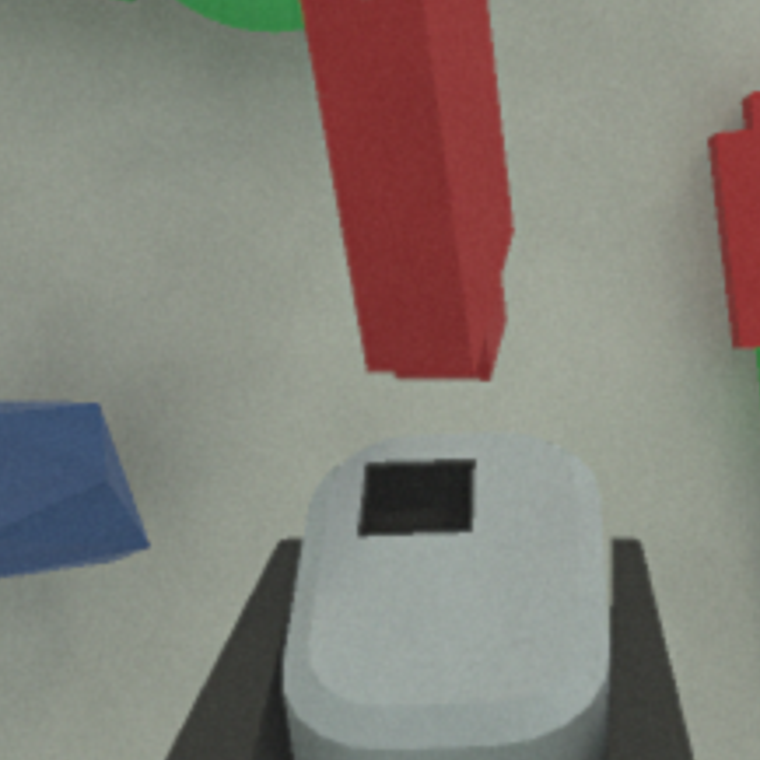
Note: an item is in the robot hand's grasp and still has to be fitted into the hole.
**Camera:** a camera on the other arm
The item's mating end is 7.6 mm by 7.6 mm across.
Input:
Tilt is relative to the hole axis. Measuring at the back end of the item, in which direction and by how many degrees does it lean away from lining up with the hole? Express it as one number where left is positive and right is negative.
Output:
+3°
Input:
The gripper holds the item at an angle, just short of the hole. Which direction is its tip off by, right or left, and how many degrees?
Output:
Right, 3 degrees
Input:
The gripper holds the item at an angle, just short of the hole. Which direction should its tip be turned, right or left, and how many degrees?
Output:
Left, 3 degrees
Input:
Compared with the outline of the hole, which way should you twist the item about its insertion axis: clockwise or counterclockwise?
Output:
Twist it counterclockwise.
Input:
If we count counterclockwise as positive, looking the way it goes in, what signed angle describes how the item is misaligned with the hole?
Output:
-9°
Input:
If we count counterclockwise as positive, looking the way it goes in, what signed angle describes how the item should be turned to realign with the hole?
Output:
9°
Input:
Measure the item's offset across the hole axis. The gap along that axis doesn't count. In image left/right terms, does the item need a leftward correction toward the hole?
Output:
Yes
